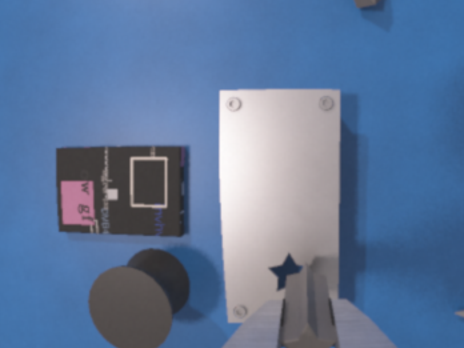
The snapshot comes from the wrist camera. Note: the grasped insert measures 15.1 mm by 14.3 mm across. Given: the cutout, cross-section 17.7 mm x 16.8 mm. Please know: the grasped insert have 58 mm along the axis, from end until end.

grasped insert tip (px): (306,281)
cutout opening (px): (289,274)
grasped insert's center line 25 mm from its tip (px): (307,304)
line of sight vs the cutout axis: 18°
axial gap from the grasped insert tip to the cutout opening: 7.9 mm
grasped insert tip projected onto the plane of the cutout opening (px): (306,275)
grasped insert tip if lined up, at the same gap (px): (288,280)
